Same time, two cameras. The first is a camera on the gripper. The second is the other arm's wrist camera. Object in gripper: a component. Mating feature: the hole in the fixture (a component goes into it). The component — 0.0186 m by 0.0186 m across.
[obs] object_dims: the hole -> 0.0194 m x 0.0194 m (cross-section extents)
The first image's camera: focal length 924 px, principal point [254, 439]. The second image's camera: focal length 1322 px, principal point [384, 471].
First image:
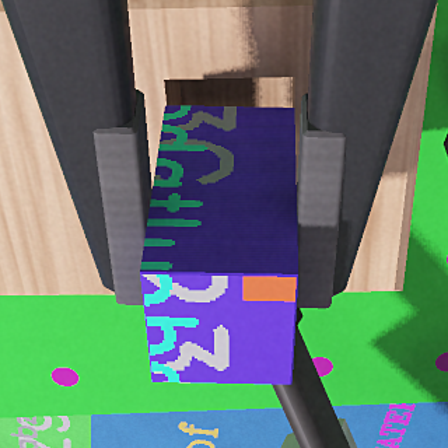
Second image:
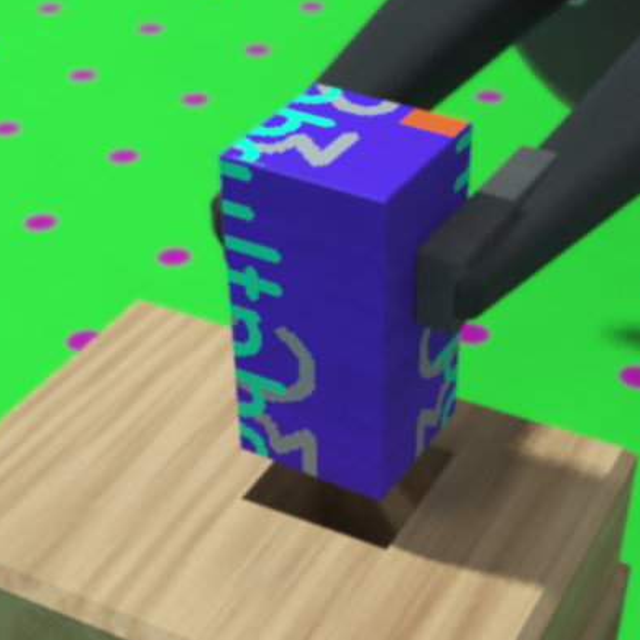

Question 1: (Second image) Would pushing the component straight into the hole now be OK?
Not yet. Roll the component 2° anticlockwise, as seen from its tail end. Then slide it straight in.
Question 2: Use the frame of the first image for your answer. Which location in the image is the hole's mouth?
[232, 137]
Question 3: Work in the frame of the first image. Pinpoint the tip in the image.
[230, 162]
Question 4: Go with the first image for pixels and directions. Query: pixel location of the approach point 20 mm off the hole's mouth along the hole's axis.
[227, 213]
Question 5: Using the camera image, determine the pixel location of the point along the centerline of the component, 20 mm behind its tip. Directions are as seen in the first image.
[225, 244]
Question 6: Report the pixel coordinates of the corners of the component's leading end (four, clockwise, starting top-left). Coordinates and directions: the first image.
[165, 104], [294, 106], [289, 214], [172, 212]
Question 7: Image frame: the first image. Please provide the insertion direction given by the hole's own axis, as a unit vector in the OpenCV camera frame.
[0.02, -0.76, 0.65]
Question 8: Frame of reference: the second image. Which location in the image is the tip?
[350, 430]
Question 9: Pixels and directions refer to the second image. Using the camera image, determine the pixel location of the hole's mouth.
[350, 475]
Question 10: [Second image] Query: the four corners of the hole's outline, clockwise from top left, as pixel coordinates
[318, 409], [455, 453], [386, 550], [240, 498]
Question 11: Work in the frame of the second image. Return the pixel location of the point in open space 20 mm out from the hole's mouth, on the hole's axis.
[349, 340]
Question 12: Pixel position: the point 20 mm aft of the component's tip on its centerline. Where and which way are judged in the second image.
[349, 287]
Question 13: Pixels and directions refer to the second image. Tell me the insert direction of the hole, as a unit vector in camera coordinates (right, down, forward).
[-0.01, 0.76, 0.65]
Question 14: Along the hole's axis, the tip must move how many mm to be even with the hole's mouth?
7.0 mm
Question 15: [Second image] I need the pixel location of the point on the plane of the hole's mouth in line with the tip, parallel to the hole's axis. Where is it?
[350, 475]
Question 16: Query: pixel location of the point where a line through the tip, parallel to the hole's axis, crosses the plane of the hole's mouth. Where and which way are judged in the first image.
[232, 137]
